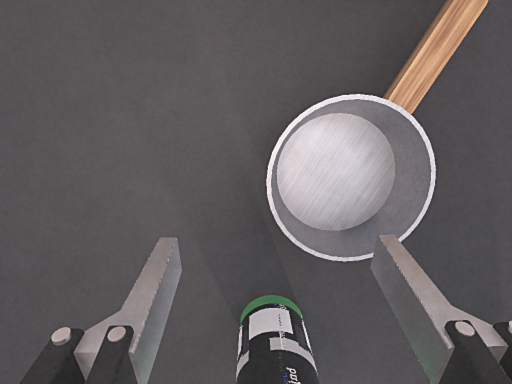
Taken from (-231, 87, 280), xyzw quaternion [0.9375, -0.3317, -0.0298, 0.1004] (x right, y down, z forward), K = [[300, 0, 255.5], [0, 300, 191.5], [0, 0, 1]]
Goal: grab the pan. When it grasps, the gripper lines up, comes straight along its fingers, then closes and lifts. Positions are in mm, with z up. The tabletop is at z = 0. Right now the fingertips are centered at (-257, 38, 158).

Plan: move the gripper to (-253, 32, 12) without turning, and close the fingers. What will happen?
It swings in the fingers, since they grip too far from its center of mass.

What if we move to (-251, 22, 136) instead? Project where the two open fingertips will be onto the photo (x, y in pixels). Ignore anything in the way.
(218, 253) and (383, 251)

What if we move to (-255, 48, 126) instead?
(184, 215) and (342, 213)

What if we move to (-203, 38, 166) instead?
(278, 181) and (496, 178)

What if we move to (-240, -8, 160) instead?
(276, 308) and (465, 306)
